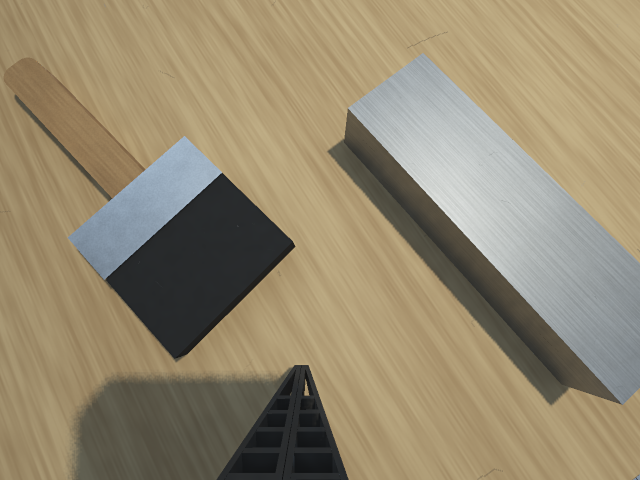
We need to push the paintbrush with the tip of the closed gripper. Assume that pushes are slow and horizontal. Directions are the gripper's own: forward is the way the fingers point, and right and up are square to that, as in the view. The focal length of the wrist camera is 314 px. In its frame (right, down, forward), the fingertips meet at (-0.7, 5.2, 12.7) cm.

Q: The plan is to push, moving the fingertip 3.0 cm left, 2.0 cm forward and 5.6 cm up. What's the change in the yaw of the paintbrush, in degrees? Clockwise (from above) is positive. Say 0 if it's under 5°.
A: -9
